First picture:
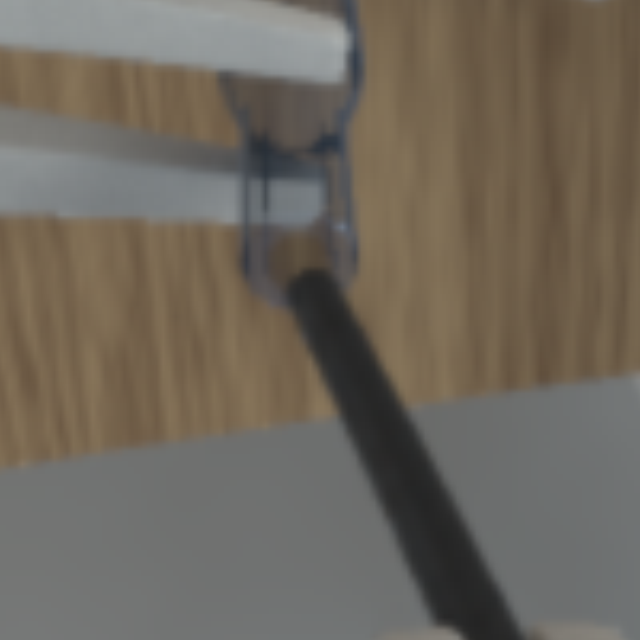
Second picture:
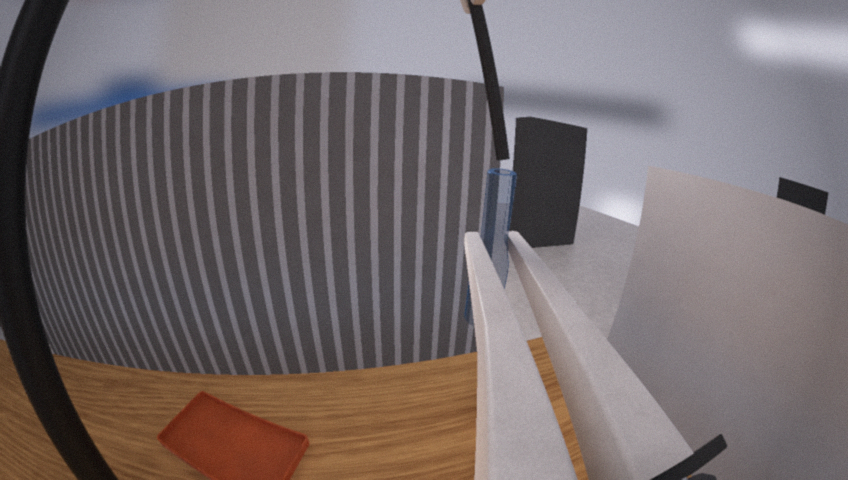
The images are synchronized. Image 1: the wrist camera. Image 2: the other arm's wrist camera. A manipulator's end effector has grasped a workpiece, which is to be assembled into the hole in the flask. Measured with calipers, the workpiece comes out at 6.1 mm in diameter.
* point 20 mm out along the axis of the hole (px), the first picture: (304, 367)
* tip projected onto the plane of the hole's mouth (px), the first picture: (311, 267)
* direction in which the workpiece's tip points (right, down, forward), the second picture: [0.17, 0.93, 0.33]
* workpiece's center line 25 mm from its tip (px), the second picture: (494, 102)
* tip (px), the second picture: (503, 159)
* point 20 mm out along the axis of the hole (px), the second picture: (506, 126)
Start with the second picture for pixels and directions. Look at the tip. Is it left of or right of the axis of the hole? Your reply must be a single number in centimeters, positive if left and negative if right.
+0.02
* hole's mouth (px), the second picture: (502, 171)
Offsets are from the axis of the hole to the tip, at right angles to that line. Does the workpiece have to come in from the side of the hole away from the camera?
Yes
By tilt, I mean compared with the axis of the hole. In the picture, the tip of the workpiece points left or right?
right
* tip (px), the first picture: (312, 293)
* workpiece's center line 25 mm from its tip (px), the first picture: (362, 393)
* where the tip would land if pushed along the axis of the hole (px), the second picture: (501, 171)
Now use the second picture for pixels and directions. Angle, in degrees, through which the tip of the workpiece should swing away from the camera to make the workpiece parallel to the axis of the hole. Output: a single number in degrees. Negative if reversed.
+4
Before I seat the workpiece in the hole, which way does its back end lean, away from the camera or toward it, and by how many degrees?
Away from the camera, by 4 degrees.
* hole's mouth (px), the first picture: (300, 264)
